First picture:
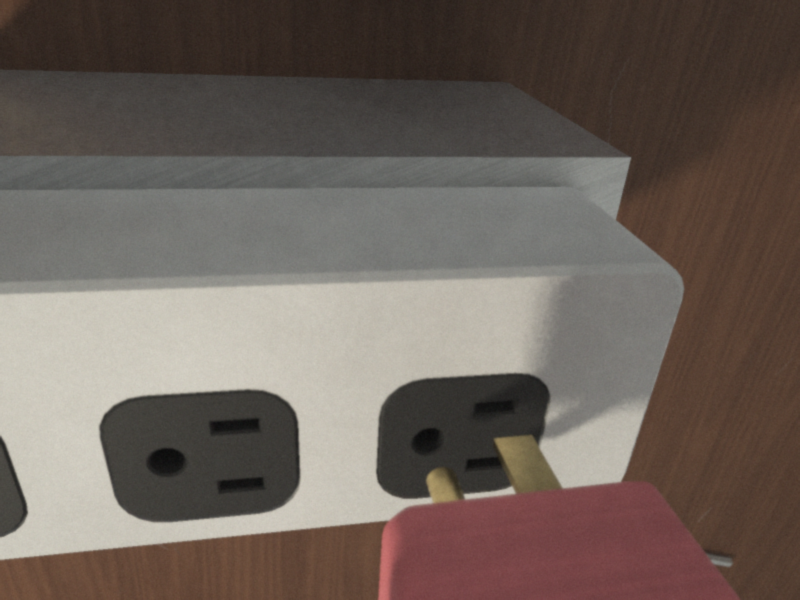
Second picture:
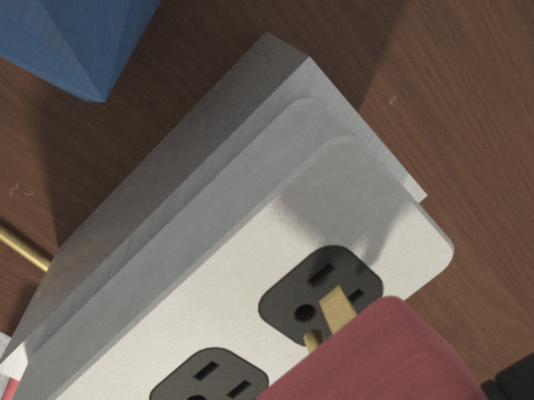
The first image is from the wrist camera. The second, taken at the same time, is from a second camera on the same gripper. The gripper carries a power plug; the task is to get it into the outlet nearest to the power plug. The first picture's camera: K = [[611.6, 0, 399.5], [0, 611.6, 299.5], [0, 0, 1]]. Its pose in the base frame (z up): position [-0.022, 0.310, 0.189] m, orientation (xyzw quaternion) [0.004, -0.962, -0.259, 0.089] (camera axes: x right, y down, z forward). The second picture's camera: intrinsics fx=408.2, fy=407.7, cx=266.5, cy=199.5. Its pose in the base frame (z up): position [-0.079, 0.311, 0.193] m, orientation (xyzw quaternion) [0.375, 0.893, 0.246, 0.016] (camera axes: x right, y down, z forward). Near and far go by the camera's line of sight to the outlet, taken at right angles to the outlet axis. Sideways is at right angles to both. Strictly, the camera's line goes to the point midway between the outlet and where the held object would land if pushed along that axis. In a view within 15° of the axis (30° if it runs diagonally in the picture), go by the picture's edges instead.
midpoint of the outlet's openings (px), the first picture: (462, 439)
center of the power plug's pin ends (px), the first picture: (475, 472)
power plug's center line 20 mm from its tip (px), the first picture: (521, 580)
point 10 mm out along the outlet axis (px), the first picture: (478, 483)
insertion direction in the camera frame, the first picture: [-0.17, -0.50, 0.85]
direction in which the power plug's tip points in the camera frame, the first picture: [-0.20, -0.47, 0.86]
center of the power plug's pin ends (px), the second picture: (330, 320)
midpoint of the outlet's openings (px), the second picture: (322, 299)
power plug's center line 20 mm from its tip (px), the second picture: (360, 388)
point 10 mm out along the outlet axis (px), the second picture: (333, 327)
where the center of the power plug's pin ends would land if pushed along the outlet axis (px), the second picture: (321, 299)
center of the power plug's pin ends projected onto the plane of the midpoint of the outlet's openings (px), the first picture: (463, 438)
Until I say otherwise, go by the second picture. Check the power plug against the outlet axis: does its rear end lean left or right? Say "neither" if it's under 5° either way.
neither
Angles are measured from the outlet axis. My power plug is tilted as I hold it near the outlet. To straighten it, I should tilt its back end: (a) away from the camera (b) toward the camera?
a
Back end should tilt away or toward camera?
away
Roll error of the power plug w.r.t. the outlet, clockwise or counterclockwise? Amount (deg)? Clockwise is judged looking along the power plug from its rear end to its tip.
0°
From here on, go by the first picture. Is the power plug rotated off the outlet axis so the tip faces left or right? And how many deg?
left, 2°
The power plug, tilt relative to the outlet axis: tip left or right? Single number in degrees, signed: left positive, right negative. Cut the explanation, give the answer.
2
